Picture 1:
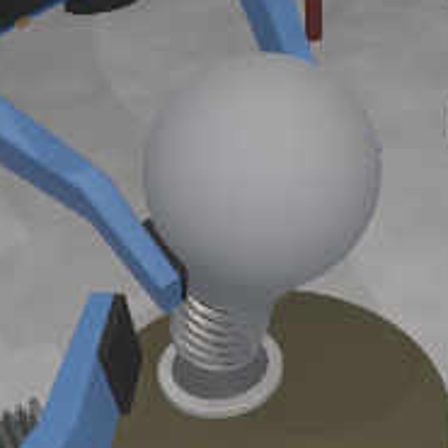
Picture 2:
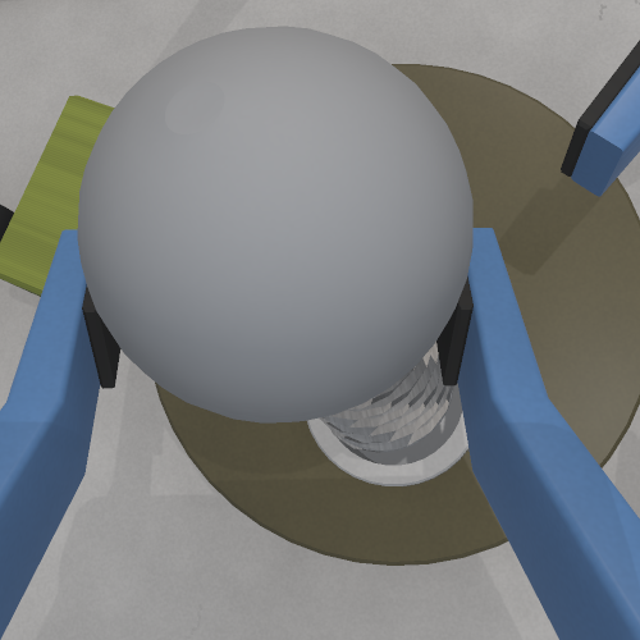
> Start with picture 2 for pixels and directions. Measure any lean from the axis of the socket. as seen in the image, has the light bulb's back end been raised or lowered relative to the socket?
it's been raised.
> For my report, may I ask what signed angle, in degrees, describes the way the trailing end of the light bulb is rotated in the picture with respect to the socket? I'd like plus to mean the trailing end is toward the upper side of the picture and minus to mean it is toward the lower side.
+16°
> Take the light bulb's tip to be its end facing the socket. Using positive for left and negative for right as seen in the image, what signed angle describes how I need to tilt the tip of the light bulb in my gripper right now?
9°
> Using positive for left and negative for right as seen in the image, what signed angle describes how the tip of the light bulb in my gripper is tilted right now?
-9°
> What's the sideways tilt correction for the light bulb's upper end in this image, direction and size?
Right, 9°
